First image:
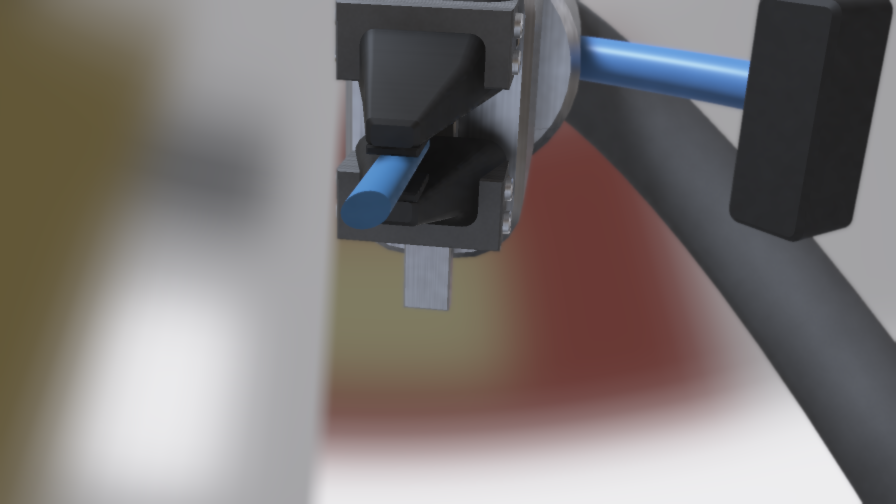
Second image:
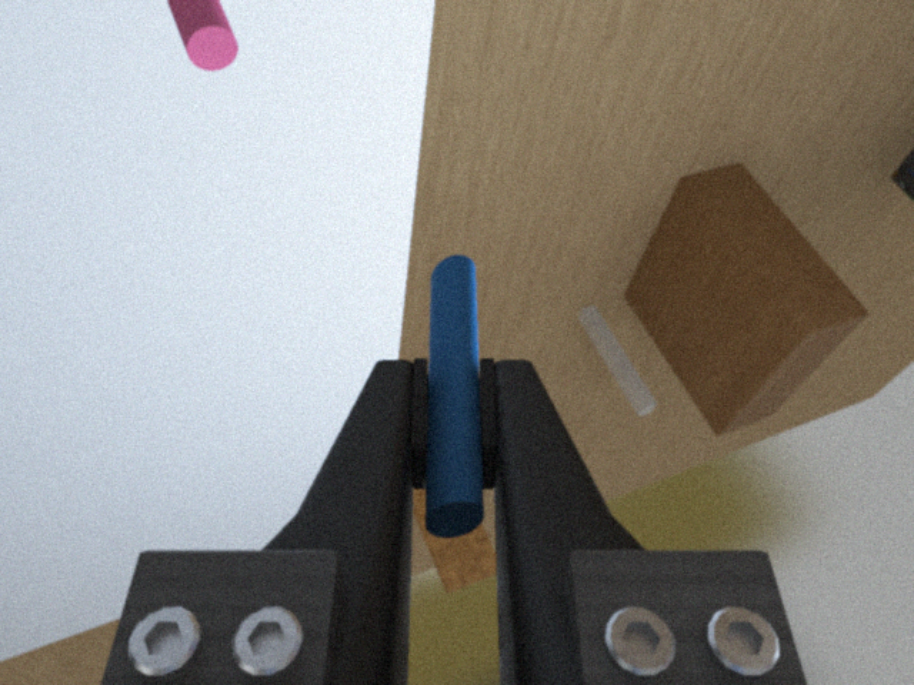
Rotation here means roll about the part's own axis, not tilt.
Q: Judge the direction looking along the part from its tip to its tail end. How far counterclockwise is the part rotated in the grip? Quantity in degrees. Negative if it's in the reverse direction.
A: 24
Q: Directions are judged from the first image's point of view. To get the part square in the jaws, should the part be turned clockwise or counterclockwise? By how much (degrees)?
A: Clockwise, 24 degrees
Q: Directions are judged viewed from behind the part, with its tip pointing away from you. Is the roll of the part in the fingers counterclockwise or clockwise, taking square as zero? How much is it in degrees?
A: Clockwise, 24 degrees
